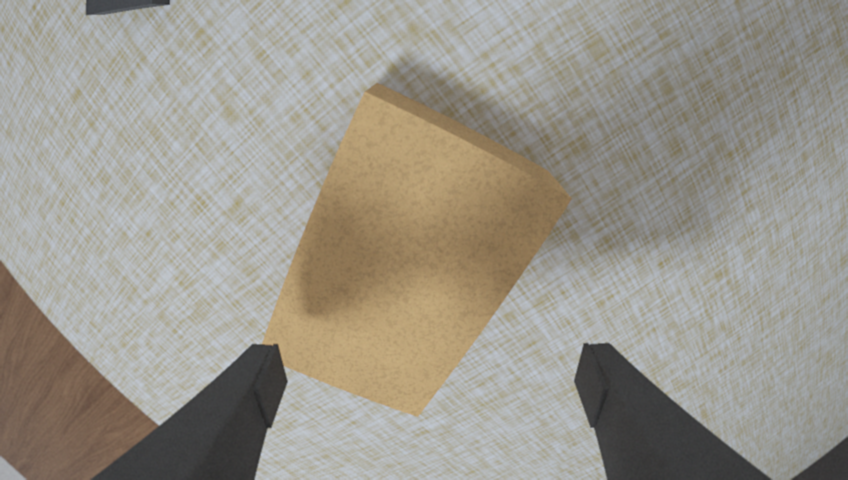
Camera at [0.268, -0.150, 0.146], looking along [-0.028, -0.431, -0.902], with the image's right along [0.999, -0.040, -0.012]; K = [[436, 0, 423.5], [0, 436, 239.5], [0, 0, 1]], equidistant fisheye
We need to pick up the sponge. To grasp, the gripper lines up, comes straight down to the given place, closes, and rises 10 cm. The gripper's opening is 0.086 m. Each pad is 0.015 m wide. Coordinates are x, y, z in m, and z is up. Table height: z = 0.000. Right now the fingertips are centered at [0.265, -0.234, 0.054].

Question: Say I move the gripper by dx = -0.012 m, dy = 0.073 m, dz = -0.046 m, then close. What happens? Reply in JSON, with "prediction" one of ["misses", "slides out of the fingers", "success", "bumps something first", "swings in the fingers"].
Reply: {"prediction": "slides out of the fingers"}
